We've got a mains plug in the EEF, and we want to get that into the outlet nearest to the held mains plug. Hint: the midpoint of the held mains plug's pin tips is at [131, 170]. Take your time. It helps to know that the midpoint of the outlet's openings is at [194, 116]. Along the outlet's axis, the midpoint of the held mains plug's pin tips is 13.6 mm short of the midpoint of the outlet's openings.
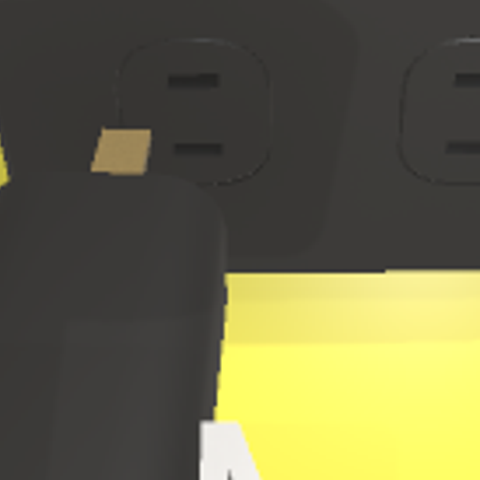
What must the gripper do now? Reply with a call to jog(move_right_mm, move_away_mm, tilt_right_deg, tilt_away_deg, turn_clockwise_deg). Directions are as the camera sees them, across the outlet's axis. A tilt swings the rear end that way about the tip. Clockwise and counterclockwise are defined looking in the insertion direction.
jog(7.9, 0.7, 3, 4, -1)
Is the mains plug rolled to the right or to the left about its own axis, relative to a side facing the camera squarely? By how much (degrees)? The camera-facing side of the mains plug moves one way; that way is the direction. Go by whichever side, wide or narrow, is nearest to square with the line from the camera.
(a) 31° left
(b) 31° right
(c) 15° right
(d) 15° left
d
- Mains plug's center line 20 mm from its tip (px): [107, 274]
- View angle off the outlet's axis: 40°
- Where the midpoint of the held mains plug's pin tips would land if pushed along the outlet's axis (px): [140, 106]
